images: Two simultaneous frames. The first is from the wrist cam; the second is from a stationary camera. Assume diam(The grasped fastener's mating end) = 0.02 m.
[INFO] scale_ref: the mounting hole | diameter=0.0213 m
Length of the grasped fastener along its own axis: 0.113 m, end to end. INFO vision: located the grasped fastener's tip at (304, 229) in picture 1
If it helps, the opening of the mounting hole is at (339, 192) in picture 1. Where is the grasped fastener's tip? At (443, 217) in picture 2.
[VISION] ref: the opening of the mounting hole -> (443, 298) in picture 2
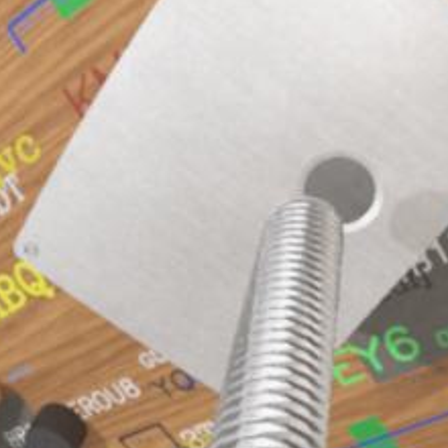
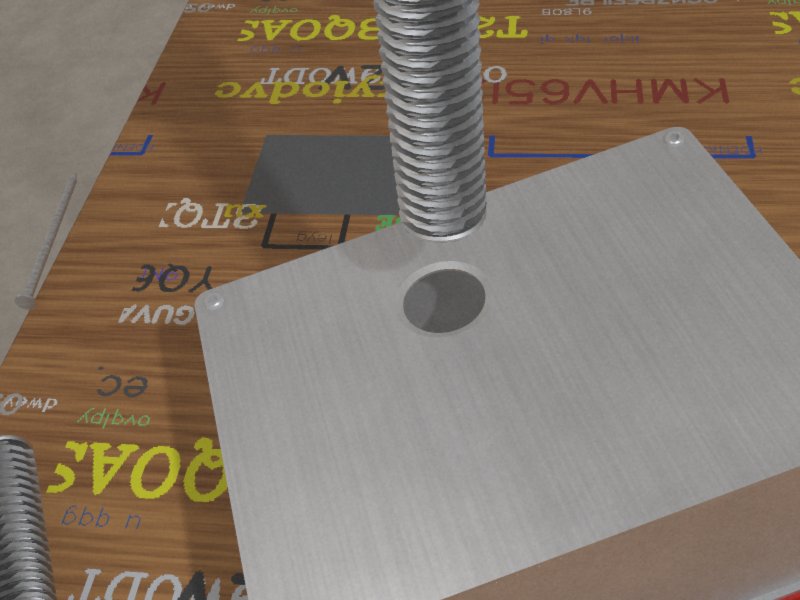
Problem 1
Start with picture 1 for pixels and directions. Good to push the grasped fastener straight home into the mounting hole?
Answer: Not yet. Swing the grasped fastener's back end 9° toward the viewer, pivoting on its leading end. Move the grasped fastener 7.5 mm to the right. Then slide it straight in.
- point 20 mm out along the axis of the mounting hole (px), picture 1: (336, 216)
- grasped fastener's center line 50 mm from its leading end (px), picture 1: (281, 363)
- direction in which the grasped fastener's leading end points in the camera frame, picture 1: [0.02, -0.57, 0.82]
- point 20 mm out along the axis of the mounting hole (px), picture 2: (430, 244)
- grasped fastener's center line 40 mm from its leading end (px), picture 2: (430, 54)
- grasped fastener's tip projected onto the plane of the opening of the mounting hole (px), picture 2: (464, 311)
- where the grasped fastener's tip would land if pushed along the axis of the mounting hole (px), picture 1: (314, 187)
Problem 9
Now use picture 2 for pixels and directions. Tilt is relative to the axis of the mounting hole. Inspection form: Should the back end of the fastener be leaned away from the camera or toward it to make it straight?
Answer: The back end should be leaned 6° toward the camera.
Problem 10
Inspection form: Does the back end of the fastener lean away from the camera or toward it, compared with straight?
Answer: The back end leans 6° away from the camera.
